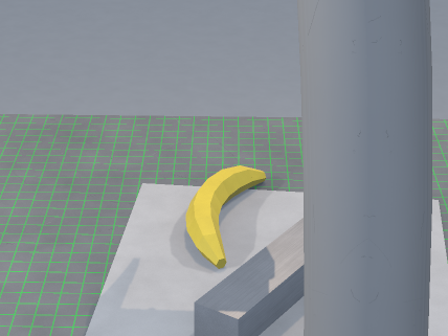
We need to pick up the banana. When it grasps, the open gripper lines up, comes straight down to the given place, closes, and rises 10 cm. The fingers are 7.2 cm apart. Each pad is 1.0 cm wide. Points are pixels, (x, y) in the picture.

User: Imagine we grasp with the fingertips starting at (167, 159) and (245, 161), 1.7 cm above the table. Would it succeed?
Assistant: No.
